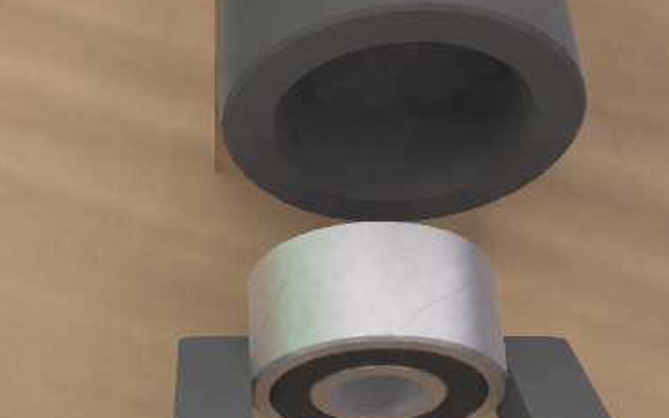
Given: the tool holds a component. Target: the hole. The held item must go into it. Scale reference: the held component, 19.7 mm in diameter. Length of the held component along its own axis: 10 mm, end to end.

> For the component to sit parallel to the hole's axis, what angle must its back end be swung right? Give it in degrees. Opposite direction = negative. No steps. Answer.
+1
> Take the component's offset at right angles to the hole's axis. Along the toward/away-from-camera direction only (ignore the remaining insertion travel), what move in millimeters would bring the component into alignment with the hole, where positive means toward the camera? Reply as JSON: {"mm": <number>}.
{"mm": 9.8}
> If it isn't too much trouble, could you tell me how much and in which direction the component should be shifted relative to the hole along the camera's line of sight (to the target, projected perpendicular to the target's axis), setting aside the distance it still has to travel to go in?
9.8 mm toward the camera
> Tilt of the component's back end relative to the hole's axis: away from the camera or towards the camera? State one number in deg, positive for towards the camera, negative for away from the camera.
-2
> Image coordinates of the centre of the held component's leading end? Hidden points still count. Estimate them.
x=371, y=284
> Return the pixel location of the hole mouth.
x=402, y=127
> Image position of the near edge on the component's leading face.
x=363, y=222
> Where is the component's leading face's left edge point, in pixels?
x=249, y=292
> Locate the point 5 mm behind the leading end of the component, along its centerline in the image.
x=374, y=341
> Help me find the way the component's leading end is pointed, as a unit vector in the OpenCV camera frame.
[0.01, -0.82, 0.57]
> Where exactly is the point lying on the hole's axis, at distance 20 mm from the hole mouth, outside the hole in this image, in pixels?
x=427, y=358
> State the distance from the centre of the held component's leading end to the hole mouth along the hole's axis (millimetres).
8.1
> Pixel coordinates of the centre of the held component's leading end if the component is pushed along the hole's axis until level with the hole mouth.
x=364, y=200
